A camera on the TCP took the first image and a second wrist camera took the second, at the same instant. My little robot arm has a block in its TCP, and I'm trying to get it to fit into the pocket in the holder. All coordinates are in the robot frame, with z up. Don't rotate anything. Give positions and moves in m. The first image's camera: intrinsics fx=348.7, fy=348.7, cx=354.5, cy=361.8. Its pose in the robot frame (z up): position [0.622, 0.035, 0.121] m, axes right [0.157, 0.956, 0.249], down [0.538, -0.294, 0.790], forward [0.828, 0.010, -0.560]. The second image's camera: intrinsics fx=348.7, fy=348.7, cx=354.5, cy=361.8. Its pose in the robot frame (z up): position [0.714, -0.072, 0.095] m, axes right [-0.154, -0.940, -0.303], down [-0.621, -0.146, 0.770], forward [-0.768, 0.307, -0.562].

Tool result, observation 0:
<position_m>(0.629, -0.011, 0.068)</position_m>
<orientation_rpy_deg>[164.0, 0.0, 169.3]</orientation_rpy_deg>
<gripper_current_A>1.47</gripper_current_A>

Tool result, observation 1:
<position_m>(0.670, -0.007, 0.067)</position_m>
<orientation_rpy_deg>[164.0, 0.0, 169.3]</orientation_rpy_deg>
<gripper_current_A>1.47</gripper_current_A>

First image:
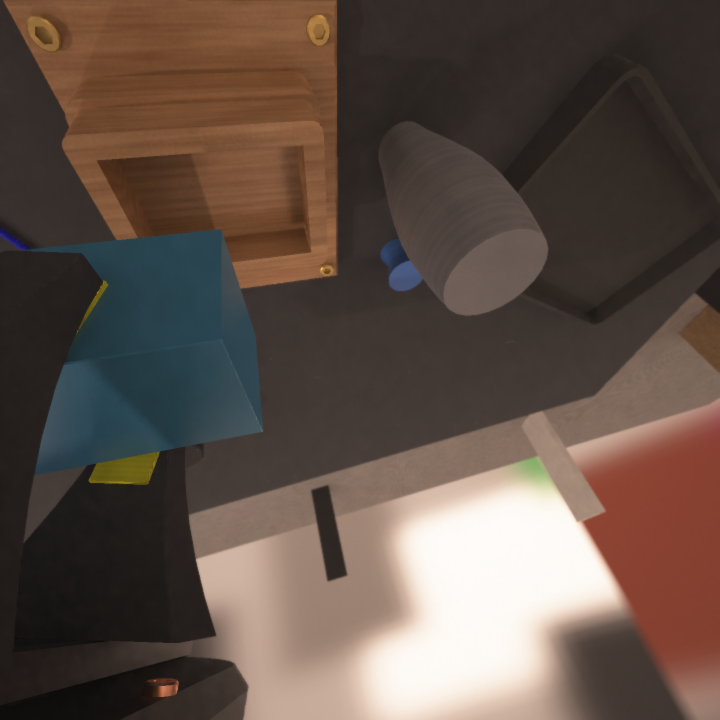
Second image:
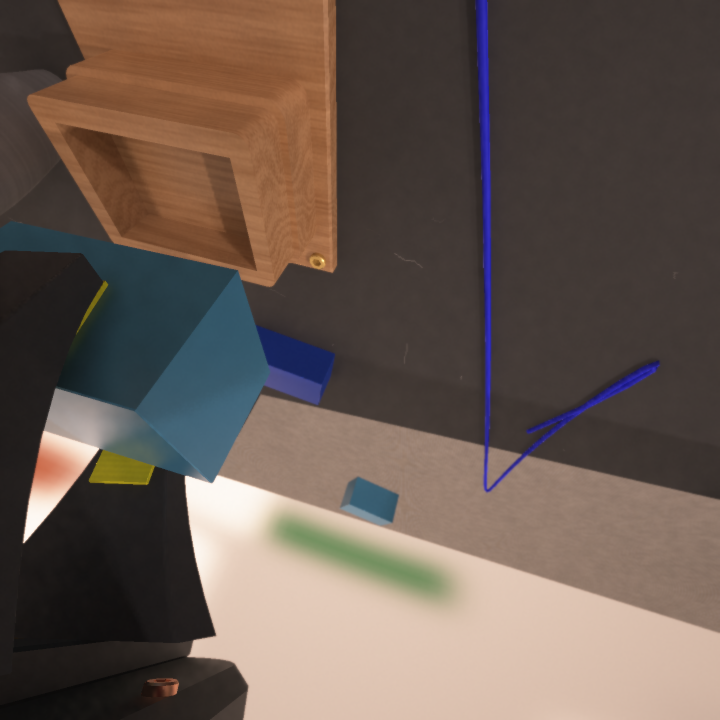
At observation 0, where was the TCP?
(0.629, -0.011, 0.068)
